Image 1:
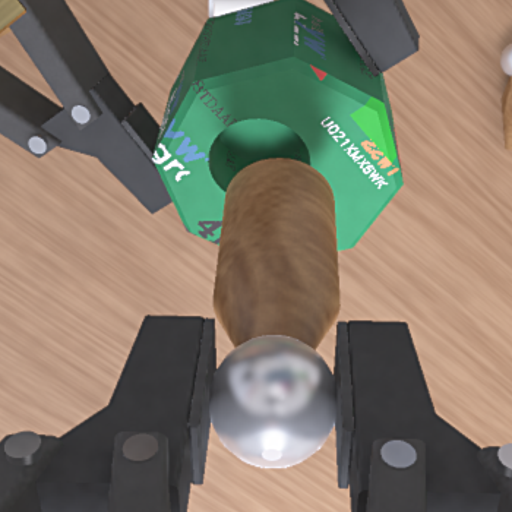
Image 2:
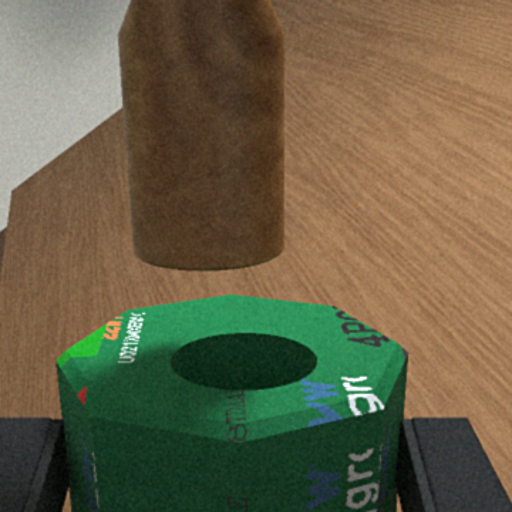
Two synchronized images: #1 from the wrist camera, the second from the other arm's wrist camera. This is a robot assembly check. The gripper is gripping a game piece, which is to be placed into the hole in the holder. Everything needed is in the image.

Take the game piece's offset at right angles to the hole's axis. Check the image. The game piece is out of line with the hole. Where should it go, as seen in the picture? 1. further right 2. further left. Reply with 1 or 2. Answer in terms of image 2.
1
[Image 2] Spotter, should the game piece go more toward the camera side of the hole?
Yes
